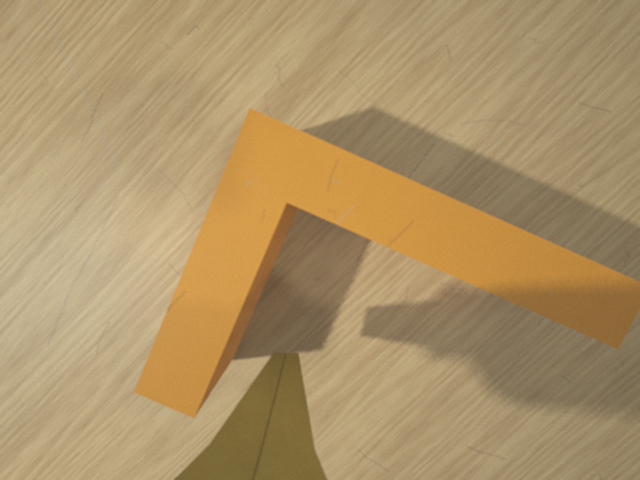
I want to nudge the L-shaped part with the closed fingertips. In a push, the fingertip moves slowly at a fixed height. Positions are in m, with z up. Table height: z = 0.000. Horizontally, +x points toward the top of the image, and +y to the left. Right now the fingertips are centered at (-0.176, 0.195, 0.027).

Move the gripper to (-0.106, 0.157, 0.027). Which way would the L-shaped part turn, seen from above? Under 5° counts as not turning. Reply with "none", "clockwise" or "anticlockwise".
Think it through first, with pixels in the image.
The push goes from (286, 366) to (427, 112).
In the image, it goes mostly up.
The center of mass is at (347, 249). Projected to the push's height, it's at (349, 253).
The push's line passes through the center of mass.
Pushing up, through the center of mass, slides it with almost no turn.
Answer: none
